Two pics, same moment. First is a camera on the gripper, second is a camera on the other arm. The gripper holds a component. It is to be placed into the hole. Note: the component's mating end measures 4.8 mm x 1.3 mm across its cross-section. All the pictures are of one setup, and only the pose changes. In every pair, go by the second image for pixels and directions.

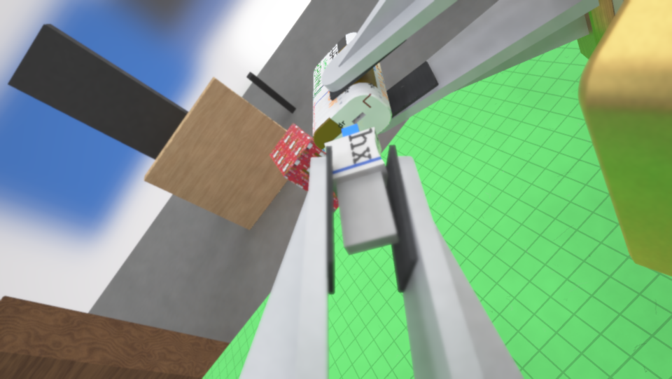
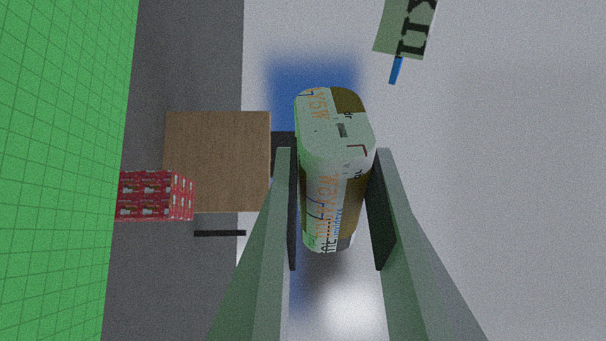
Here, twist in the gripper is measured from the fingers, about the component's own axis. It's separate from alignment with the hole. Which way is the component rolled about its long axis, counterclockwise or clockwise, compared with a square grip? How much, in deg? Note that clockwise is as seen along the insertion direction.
Counterclockwise, 19.0 deg
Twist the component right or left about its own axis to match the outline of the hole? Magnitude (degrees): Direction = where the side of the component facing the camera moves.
Right, 28.4 deg
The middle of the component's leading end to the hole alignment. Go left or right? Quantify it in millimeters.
Left, 8.7 mm
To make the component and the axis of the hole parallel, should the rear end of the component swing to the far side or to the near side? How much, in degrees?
Far side, 3.4 deg
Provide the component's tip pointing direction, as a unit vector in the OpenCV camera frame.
[0.01, 0.62, 0.78]

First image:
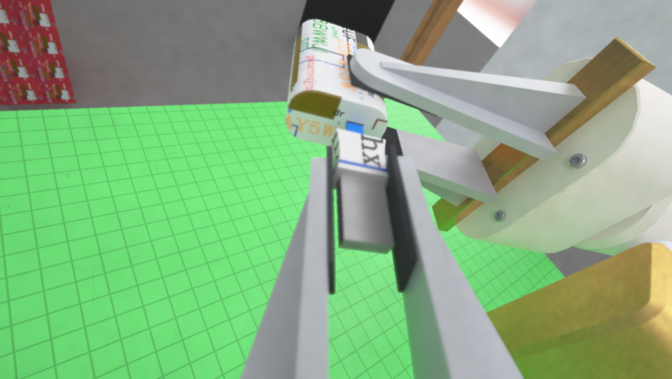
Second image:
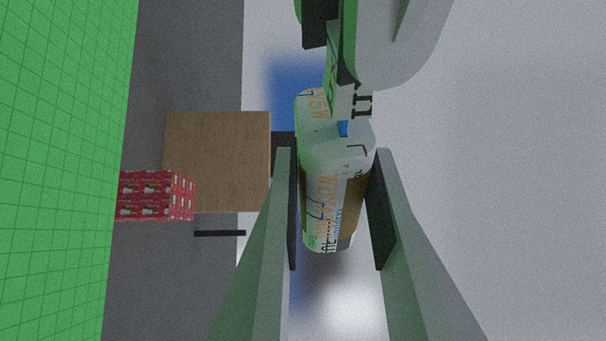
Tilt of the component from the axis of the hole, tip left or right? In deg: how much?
Left, 0.3 deg
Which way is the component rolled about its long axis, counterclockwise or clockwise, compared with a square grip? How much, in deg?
Clockwise, 17.6 deg
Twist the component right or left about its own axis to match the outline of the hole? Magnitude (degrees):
0.0 deg
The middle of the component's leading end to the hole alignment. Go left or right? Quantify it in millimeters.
Right, 0.2 mm
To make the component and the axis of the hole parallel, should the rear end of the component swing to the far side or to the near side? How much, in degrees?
Far side, 0.2 deg
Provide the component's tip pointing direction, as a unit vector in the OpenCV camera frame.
[0.00, 0.66, 0.75]

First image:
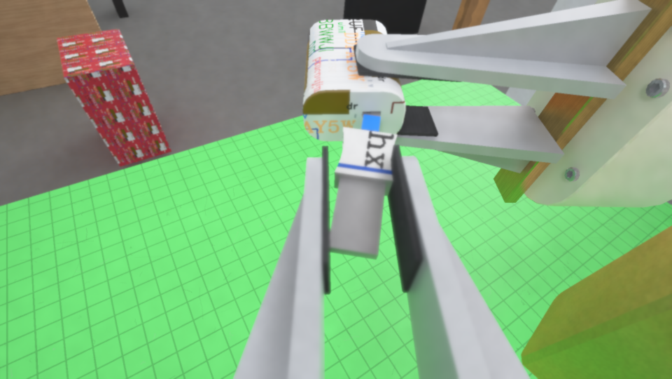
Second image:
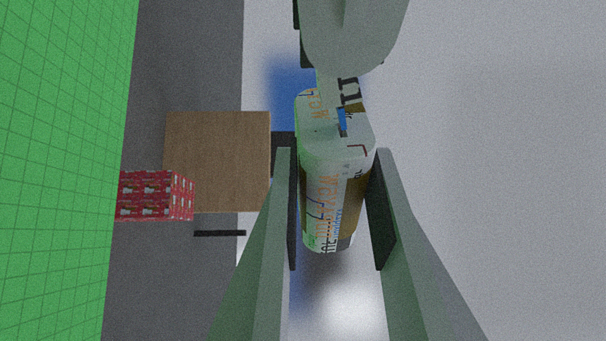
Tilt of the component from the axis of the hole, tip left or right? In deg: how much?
Right, 13.6 deg
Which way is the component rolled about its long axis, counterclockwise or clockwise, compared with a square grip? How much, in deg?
Clockwise, 0.4 deg
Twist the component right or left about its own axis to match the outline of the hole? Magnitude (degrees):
Right, 1.5 deg
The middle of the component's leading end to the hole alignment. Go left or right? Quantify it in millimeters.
Left, 0.1 mm
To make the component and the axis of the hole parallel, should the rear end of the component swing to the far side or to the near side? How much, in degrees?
Near side, 7.6 deg
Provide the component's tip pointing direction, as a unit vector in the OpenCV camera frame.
[0.21, 0.76, 0.61]

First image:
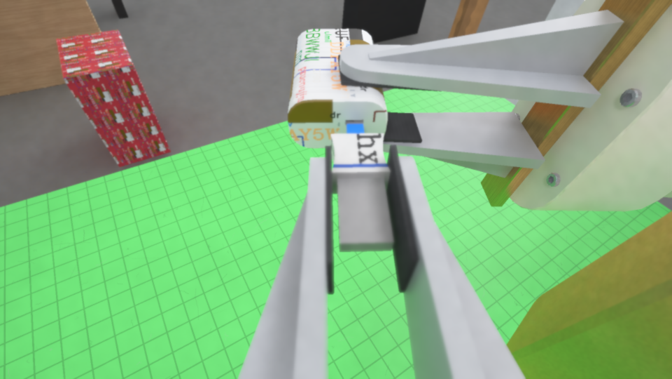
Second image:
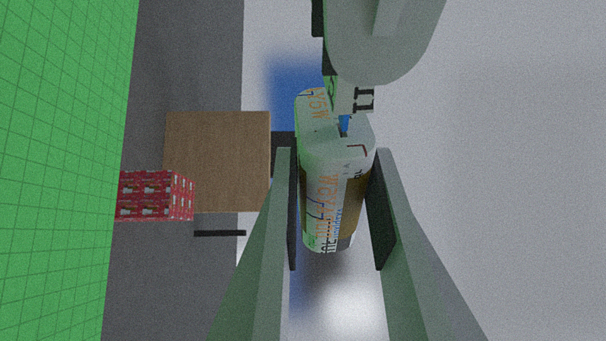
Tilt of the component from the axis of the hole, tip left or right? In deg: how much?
0.0 deg
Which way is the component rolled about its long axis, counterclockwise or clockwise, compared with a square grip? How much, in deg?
0.0 deg
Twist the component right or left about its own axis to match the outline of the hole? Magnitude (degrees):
0.0 deg
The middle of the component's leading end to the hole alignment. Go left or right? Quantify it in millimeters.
0.0 mm
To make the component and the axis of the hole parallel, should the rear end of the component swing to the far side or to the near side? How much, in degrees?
0.0 deg
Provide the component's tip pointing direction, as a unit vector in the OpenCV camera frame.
[0.00, 0.66, 0.75]
